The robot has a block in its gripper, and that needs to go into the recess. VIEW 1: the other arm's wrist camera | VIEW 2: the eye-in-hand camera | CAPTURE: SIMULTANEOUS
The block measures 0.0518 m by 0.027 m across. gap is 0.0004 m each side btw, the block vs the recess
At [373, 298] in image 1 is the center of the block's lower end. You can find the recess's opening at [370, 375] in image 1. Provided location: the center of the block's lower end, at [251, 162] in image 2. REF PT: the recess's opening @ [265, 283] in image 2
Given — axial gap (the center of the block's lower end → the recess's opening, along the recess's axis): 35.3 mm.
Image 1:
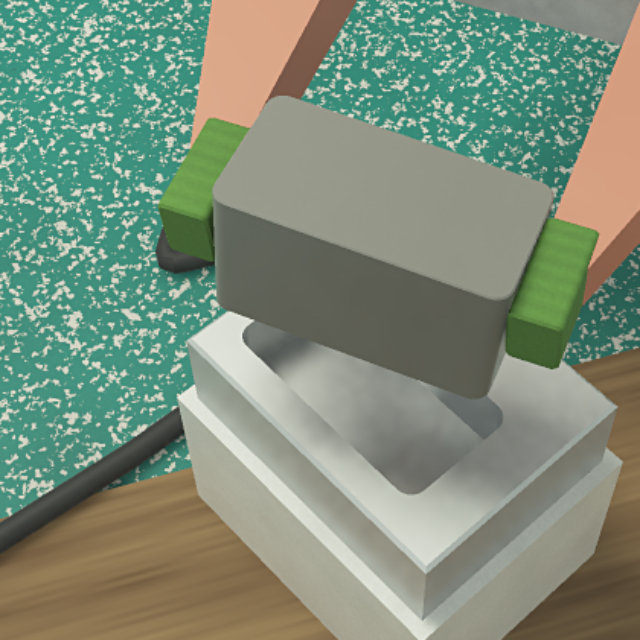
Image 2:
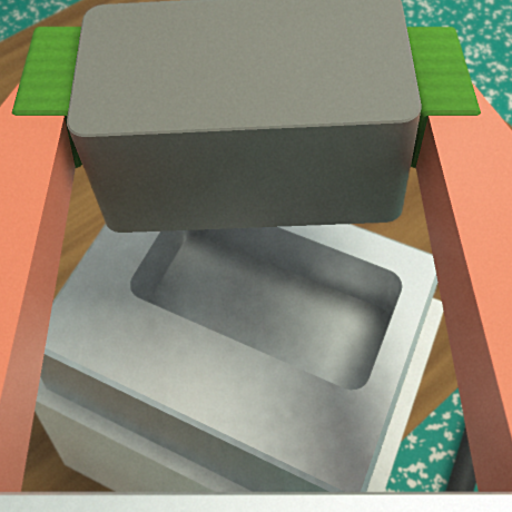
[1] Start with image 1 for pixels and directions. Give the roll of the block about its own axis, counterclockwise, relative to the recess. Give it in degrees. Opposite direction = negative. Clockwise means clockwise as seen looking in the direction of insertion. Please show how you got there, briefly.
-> Across its lower end, its midline runs from [242, 251] to [508, 347]
Matched to the recess, that would run from [279, 214] to [474, 389]
So it's rolled about 25° counterclockwise
Final answer: 25

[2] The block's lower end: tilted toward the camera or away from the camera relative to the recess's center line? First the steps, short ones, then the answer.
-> If it were straight, the block would be seen about 35° from end-on
It's seen about 37° from end-on
Its top leans 37 - 35 = 2° away from the camera, so its lower end points toward the camera
Final answer: Toward

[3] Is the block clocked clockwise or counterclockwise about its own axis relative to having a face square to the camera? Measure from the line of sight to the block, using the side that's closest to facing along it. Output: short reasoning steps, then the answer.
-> Across its lower end, its midline runs from [242, 251] to [508, 347]
Square to the camera, that would run from [230, 282] to [515, 314]
So it's rolled about 17° clockwise
Final answer: Clockwise

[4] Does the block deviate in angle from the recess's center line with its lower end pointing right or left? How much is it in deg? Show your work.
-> Lower end at [373, 298]
20 mm back along its center line: [381, 227]
If it were straight, that would be at [373, 230]
The difference has a component of 7.5 px right
At about 5.93 px/mm, that's 7.5 / 5.93 = 1.3 mm
Its top leans asin(1.3 / 20) = 4° that way, so its lower end points left
Final answer: Left, 4 degrees

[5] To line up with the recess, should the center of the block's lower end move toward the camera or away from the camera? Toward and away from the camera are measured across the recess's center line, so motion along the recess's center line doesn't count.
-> Away

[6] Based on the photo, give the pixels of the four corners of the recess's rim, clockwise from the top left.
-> [234, 334], [335, 261], [511, 417], [410, 502]

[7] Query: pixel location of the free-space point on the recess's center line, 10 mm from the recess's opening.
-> [370, 348]

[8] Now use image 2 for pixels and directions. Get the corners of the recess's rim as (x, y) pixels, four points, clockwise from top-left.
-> [185, 191], [406, 276], [362, 396], [123, 291]

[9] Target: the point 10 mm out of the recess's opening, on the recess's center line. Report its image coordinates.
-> [265, 259]

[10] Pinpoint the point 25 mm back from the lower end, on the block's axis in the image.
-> [242, 74]

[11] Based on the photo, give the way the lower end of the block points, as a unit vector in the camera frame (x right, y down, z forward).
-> [0.07, 0.62, 0.78]

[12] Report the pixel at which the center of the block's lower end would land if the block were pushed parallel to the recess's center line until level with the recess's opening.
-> [252, 262]

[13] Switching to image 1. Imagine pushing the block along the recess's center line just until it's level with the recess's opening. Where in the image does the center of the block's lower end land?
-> [372, 399]

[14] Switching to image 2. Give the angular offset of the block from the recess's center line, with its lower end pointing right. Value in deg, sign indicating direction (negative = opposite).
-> 3

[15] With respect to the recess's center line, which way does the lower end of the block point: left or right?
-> Right
